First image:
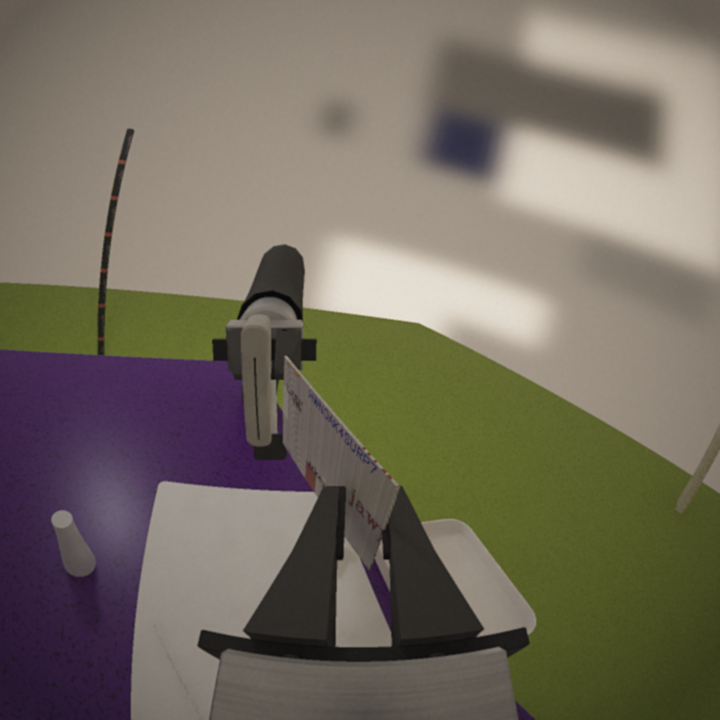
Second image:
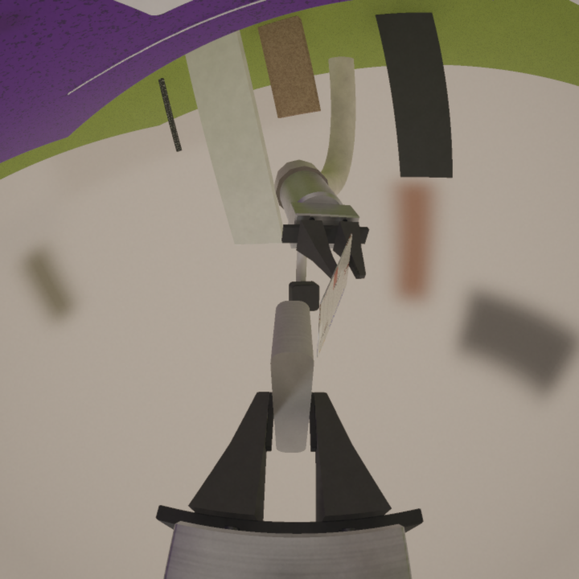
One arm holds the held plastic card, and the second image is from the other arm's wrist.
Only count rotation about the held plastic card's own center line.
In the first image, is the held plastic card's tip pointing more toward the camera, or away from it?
Away
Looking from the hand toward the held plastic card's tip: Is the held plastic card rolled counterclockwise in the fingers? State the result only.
No
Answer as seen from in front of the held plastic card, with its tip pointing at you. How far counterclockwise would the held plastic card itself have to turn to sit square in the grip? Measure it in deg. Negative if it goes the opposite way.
-10
